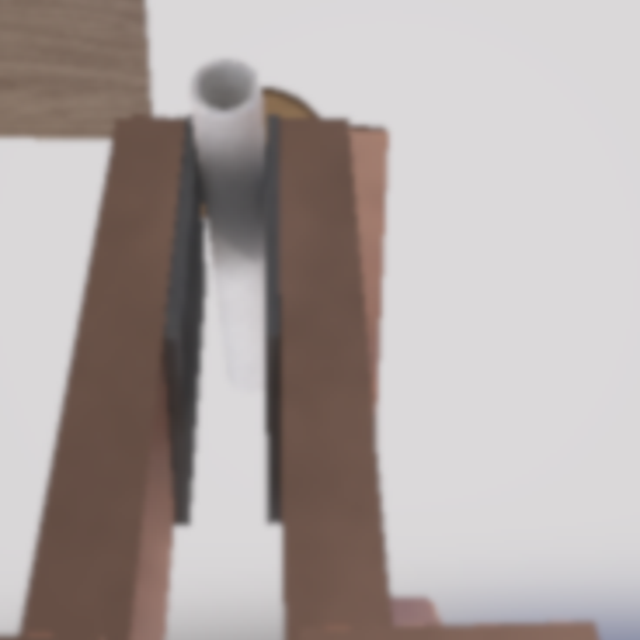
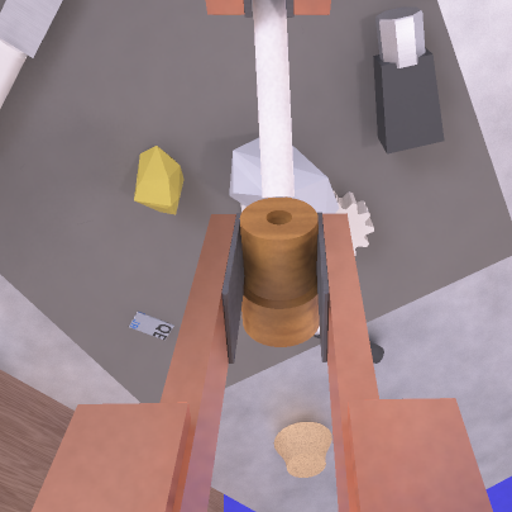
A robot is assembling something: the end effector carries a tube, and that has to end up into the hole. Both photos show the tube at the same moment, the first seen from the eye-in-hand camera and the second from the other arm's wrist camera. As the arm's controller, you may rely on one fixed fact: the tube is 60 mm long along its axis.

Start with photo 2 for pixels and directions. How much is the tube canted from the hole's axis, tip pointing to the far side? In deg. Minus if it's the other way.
-34

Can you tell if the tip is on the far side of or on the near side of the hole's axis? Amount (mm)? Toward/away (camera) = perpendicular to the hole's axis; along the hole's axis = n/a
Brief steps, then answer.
Tip at (278, 197), hole at (279, 217)
Gap along the axis ≈ 20.3 mm
Pushed straight in, it lands at (280, 278)
Its miss has a component of 61.2 px to the near side
Scale that way ≈ 2.56 px/mm
Offset = 61.2 / 2.56 = 23.9 mm
Final answer: 23.9 mm to the near side
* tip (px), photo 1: (252, 370)
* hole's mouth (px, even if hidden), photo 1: (256, 167)
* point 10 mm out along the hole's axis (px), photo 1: (255, 170)
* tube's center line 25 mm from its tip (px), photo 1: (243, 275)
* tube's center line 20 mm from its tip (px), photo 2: (273, 90)
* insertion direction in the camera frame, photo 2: [-0.02, 0.79, 0.61]
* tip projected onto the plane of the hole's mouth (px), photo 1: (256, 345)

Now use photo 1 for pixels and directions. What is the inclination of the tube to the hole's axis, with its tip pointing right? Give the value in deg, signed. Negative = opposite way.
+1

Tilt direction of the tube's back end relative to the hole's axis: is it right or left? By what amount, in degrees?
1° left
